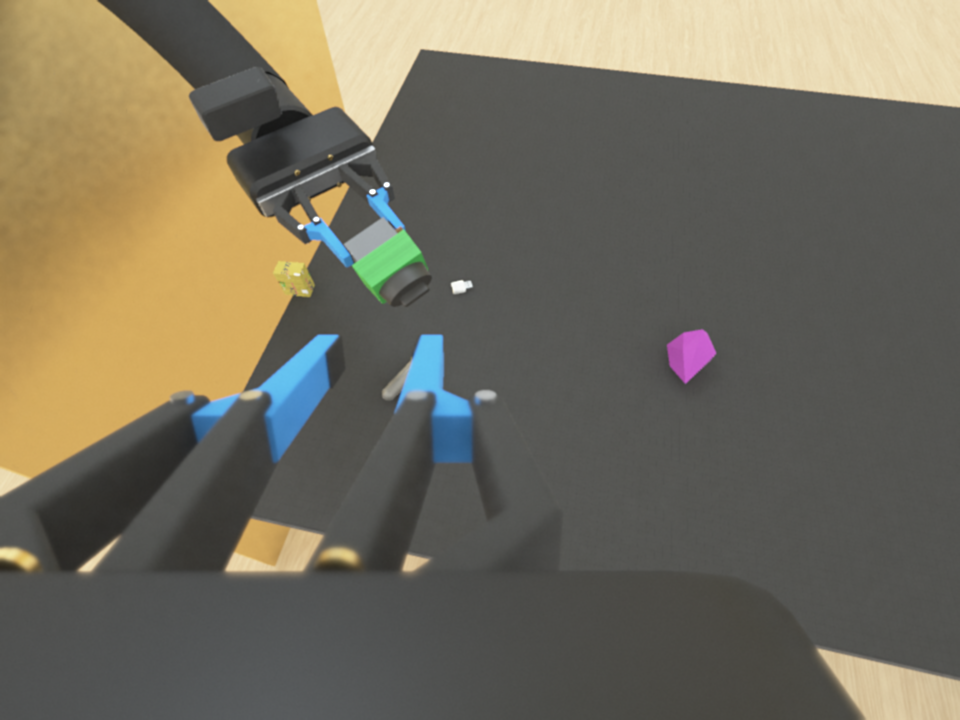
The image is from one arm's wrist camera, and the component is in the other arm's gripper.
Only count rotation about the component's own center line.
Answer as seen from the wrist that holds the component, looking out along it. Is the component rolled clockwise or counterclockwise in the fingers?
clockwise
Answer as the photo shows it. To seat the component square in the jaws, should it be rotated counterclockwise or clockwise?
clockwise
